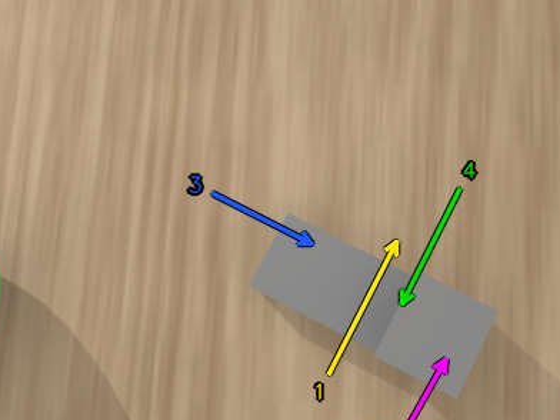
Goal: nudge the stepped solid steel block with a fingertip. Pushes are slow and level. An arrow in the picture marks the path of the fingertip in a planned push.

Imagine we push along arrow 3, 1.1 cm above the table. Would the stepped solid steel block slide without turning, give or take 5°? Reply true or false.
true
